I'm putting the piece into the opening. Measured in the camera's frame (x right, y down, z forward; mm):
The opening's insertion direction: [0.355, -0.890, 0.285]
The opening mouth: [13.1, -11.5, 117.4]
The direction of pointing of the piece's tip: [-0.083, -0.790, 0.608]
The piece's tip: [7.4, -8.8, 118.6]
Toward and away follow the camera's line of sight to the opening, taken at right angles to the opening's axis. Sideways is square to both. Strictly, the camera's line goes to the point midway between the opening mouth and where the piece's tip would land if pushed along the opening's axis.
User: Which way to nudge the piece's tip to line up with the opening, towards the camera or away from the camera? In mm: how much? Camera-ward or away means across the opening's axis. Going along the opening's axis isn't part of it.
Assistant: towards, 2.3 mm

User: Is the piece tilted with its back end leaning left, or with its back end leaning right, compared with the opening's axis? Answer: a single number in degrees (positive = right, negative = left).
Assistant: 22.9

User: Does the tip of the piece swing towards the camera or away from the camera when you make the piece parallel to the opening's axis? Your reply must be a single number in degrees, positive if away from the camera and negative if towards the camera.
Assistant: -23.2

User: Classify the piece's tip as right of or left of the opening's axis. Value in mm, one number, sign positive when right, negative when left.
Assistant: -4.5
